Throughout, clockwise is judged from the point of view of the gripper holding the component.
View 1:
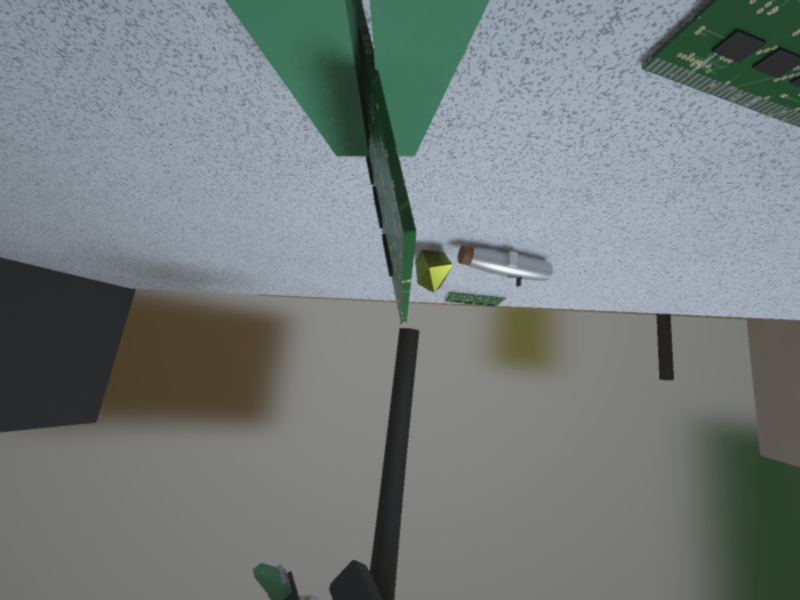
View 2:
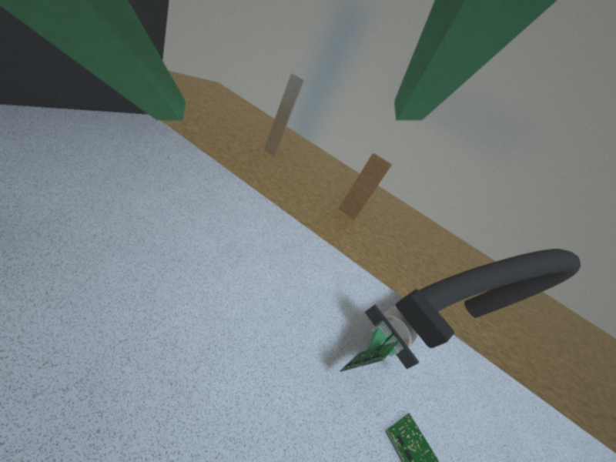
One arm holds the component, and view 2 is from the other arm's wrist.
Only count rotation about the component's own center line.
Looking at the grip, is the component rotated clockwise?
No
